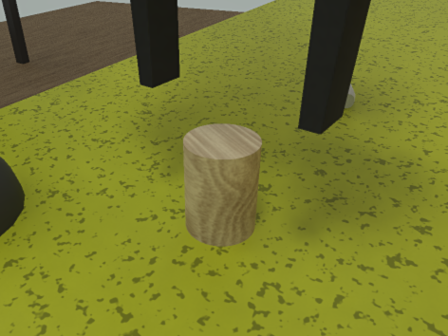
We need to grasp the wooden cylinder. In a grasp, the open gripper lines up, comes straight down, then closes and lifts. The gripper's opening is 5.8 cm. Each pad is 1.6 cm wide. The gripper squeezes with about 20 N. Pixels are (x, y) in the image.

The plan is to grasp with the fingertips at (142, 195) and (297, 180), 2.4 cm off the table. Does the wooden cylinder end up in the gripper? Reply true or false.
true
